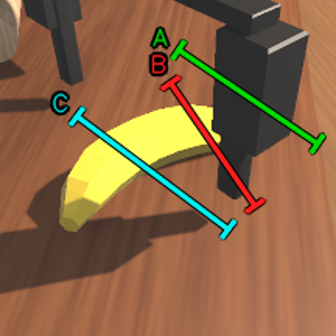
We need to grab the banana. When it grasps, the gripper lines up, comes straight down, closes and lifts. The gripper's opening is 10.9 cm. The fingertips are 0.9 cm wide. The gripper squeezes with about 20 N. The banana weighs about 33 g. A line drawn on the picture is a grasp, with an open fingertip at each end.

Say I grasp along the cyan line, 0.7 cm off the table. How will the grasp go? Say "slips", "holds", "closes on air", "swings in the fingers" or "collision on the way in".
holds
